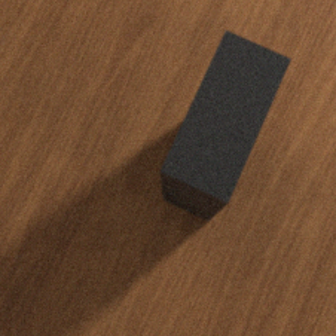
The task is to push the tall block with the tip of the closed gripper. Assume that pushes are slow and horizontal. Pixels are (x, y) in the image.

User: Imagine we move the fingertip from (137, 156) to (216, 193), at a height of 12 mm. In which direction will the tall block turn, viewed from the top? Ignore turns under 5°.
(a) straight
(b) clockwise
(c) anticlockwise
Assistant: c
